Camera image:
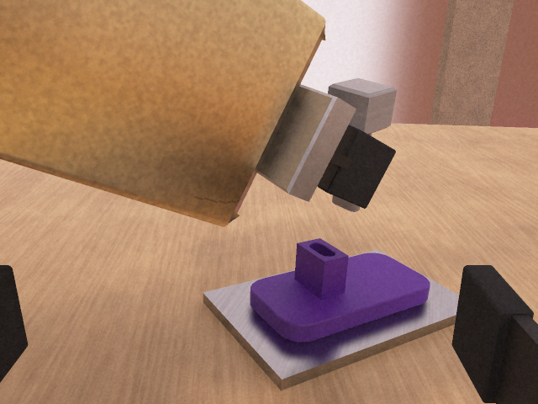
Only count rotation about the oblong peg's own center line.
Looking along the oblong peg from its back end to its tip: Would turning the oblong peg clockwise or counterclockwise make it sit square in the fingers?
clockwise
